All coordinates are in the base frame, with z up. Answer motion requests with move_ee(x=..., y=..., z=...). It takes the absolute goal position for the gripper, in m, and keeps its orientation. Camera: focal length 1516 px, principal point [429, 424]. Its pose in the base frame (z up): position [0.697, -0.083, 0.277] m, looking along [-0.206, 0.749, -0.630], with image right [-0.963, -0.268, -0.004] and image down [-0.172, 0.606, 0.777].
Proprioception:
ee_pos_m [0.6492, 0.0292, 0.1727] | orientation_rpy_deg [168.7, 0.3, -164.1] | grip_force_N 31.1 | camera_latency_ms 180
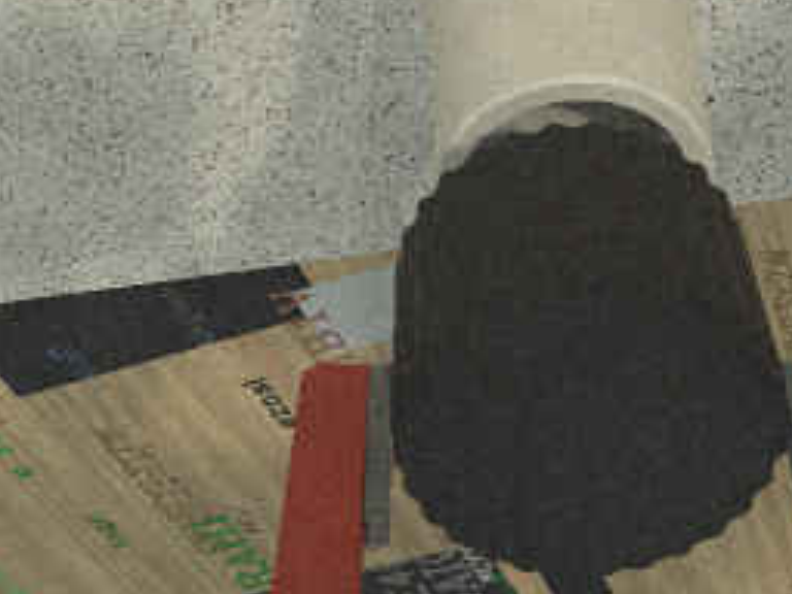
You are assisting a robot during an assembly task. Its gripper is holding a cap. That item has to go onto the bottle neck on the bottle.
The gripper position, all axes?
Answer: [0.6492, 0.0292, 0.1727]
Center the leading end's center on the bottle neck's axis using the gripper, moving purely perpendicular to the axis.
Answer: move_ee(x=0.6483, y=0.0281, z=0.1727)
